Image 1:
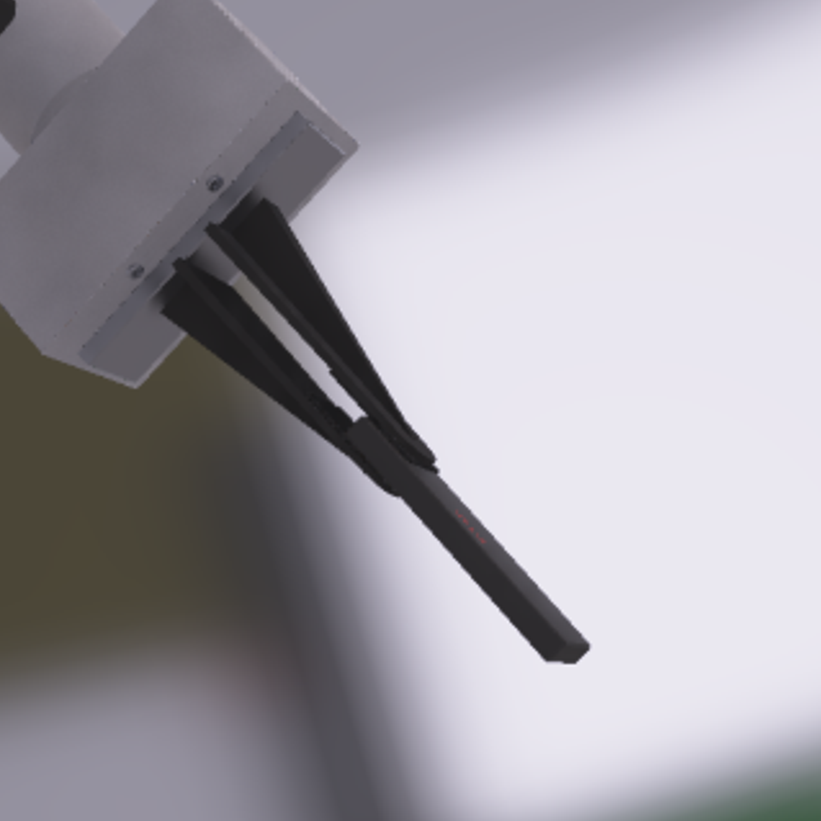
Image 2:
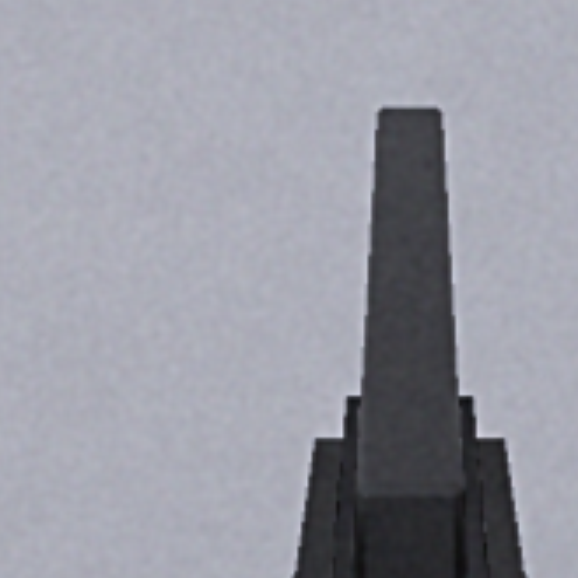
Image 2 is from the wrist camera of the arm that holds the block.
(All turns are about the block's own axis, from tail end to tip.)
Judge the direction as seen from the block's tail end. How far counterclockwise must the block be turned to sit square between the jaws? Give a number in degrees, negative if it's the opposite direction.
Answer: 0
